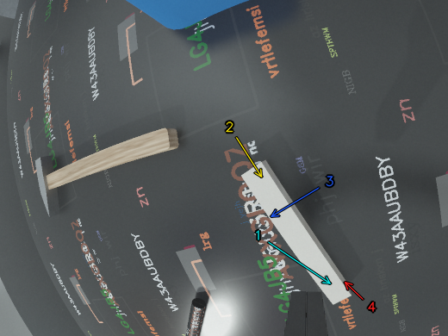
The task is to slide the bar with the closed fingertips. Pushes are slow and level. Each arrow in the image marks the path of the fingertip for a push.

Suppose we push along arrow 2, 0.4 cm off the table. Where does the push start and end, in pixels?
From (236, 137) to (261, 176)

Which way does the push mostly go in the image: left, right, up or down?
down

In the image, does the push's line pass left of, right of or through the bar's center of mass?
Through it

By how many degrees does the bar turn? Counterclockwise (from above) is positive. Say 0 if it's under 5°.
0
